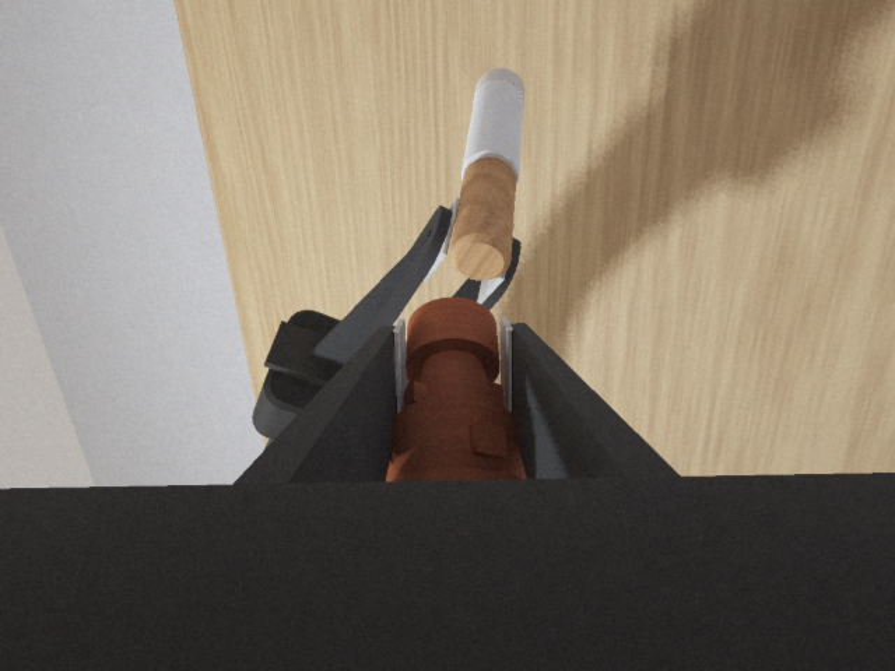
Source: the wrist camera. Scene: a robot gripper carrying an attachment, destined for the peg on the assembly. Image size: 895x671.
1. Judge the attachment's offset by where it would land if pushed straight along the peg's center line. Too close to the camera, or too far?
Too far.
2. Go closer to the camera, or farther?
Closer.
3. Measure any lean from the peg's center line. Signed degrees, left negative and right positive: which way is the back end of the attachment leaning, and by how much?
+7°
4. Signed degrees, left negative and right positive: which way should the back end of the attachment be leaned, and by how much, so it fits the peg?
-7°
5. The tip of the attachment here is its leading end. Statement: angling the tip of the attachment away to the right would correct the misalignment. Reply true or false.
true
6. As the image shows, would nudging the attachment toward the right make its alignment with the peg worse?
No
